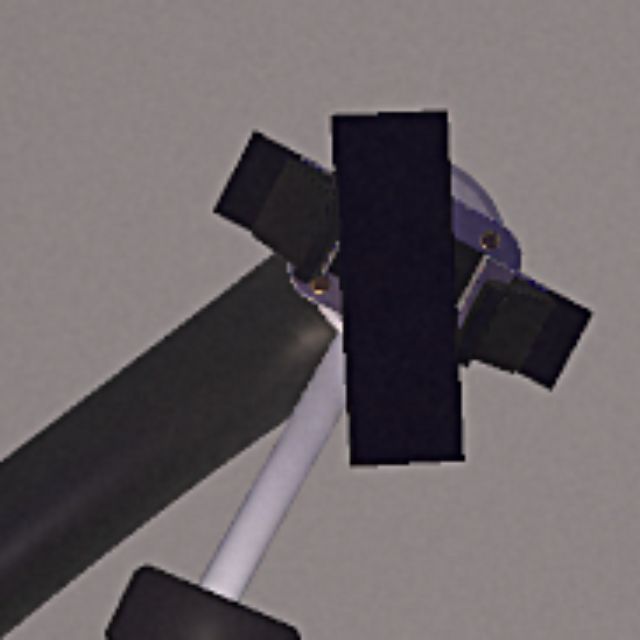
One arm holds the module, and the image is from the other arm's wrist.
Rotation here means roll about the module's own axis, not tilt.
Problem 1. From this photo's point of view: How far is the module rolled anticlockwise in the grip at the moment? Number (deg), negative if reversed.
+30.8

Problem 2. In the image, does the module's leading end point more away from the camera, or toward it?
toward

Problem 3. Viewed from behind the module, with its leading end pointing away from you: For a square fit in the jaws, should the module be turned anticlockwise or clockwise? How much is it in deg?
30.8 deg anticlockwise

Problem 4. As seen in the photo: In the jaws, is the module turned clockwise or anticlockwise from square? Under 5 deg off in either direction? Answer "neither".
anticlockwise

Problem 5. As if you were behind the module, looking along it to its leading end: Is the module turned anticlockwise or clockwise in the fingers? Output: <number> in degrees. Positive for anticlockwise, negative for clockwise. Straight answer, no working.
-30.8
